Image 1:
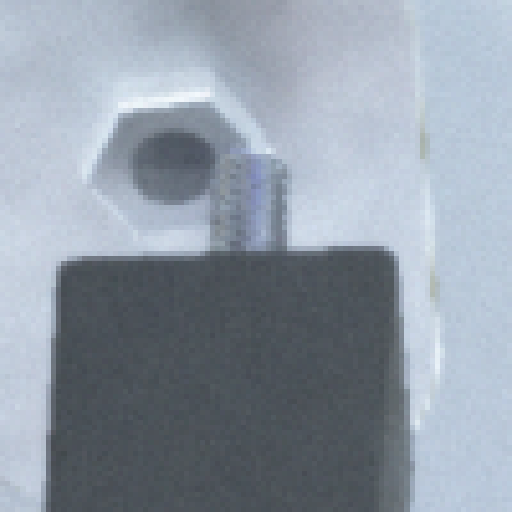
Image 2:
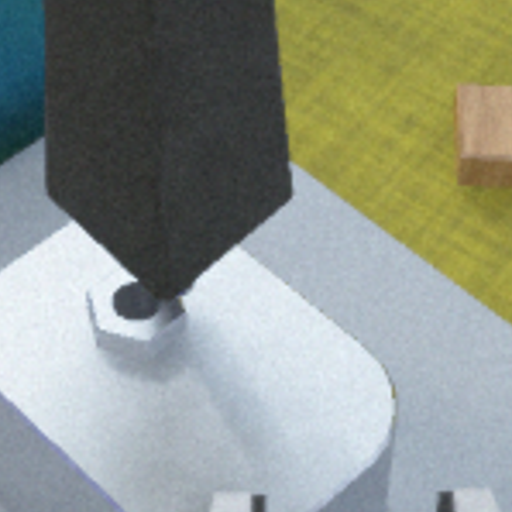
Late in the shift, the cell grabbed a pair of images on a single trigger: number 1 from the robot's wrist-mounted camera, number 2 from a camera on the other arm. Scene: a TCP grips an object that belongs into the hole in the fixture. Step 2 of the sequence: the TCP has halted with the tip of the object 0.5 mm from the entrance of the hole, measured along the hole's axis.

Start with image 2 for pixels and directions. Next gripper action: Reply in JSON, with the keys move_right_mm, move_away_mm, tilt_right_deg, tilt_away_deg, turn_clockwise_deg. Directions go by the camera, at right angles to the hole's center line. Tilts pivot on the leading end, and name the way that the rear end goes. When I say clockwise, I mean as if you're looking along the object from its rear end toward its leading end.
{"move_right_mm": -5.0, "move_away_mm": -3.1, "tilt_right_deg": 2, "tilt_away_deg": 9, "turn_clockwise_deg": 0}
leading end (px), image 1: (252,174)
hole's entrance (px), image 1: (173,168)
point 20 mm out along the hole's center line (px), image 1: (189,326)
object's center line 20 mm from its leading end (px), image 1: (239,358)
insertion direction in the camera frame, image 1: [0.03, -0.60, 0.80]
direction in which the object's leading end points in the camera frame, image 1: [0.14, -0.69, 0.71]
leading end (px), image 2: (173,279)
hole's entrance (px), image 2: (136,301)
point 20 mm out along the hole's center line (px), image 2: (134,199)
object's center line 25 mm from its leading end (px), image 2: (168,176)
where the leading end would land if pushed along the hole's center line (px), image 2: (173,282)
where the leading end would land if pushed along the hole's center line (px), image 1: (251,170)
